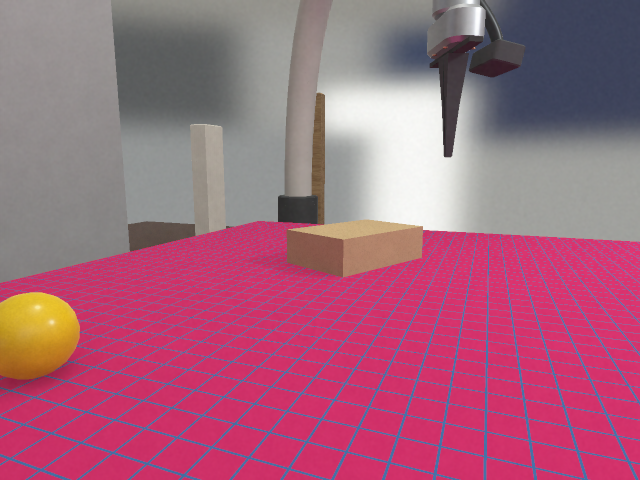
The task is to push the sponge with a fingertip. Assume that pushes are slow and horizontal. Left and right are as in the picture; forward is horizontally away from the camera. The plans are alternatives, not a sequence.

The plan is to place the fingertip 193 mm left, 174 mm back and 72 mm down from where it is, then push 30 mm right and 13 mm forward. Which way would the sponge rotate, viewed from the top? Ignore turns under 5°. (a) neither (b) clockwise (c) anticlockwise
a

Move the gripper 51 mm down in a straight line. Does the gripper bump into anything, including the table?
No.

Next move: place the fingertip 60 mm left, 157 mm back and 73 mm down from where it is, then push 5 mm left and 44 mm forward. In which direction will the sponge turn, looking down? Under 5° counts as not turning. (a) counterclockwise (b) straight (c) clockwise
a

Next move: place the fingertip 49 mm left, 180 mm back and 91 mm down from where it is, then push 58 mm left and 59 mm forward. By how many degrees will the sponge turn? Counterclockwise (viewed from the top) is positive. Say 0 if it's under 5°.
33

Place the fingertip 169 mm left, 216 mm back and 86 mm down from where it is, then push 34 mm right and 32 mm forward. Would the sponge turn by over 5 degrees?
Yes

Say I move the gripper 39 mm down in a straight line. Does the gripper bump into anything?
No.
